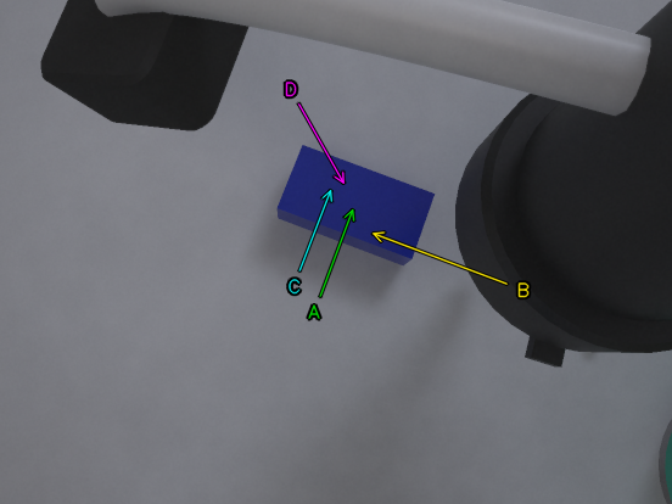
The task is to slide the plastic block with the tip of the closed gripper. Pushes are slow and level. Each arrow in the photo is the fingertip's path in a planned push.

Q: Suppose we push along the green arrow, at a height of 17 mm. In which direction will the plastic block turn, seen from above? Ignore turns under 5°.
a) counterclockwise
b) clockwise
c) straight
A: c
